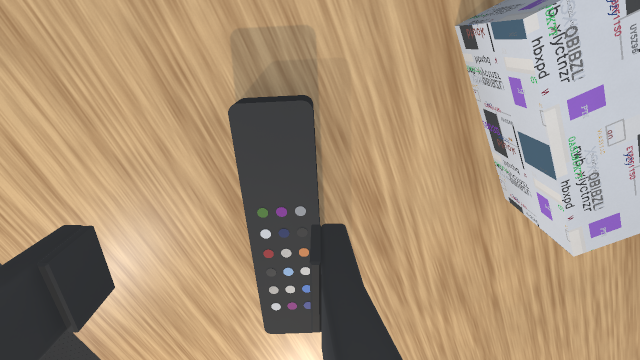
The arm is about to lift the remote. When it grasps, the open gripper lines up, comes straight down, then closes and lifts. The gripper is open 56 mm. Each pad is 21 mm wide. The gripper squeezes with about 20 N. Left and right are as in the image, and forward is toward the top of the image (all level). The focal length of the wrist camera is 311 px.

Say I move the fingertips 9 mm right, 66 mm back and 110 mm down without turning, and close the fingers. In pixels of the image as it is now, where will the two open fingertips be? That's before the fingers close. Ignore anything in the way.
(247, 233) and (329, 232)

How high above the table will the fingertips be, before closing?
12 mm

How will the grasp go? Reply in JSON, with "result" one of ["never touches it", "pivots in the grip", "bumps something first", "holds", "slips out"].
{"result": "holds"}

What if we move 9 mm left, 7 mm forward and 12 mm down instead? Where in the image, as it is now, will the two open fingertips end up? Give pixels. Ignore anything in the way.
(96, 213) and (283, 212)
